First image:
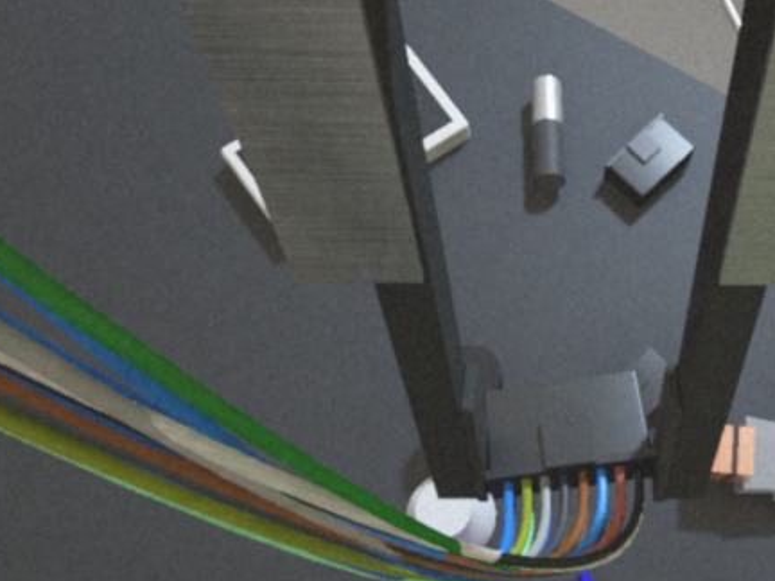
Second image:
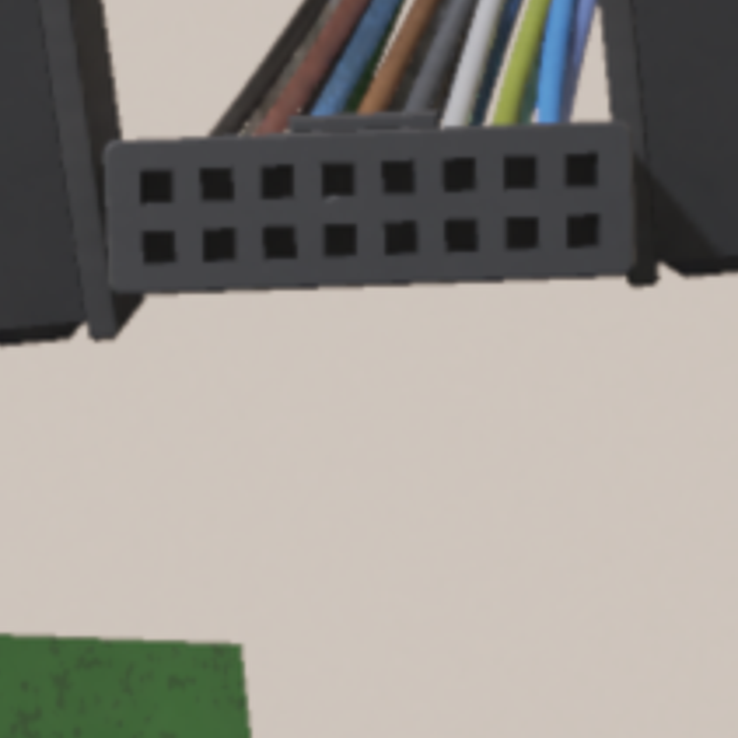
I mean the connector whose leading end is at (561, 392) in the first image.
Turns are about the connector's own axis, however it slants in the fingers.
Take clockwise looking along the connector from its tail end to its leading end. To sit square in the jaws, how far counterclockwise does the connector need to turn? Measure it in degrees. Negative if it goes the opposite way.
-4

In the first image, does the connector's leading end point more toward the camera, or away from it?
Away

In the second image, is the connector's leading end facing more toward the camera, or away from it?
Toward

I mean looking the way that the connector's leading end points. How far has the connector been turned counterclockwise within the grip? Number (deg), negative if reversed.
4
